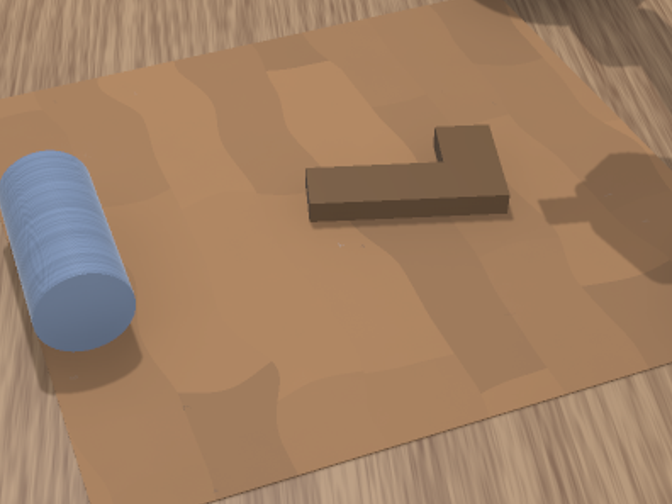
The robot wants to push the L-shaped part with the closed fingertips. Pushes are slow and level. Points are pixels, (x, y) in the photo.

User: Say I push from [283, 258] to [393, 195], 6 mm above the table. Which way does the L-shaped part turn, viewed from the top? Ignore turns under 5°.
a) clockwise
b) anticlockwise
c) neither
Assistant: a
